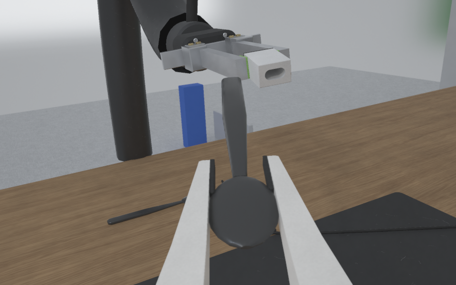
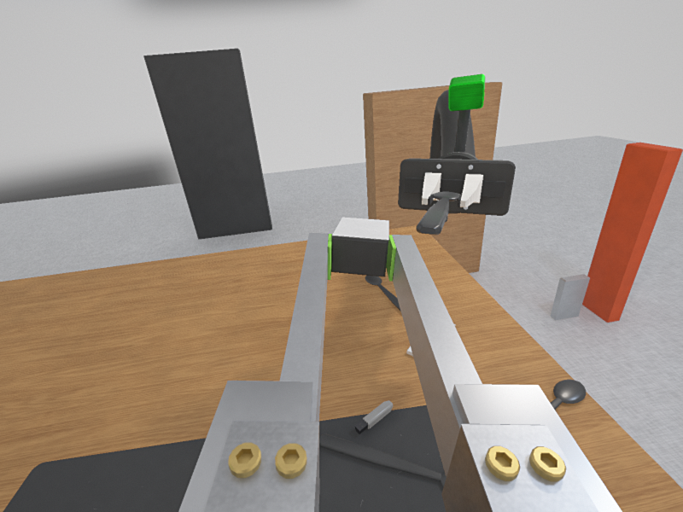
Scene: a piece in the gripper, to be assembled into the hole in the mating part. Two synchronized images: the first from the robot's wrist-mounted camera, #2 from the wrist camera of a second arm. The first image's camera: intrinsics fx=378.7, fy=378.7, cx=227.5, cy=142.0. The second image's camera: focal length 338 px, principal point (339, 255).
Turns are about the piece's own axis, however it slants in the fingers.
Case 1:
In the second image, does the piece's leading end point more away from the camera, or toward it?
Toward
